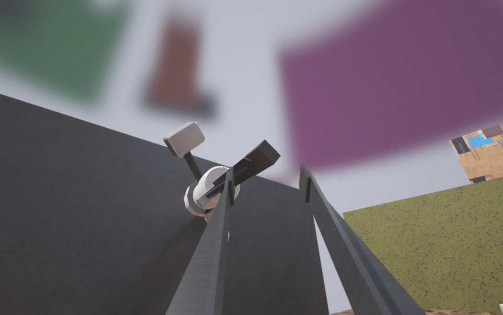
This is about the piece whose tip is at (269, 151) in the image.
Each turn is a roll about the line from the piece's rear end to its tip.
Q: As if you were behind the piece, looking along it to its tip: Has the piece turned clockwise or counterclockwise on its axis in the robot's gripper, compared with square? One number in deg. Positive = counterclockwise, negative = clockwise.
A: -7

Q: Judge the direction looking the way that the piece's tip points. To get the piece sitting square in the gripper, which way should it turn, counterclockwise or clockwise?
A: counterclockwise

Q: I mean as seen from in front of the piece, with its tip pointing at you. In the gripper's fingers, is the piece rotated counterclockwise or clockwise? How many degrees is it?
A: counterclockwise, 7 deg

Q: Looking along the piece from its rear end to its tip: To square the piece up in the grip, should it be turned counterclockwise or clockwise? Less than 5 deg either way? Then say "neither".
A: counterclockwise
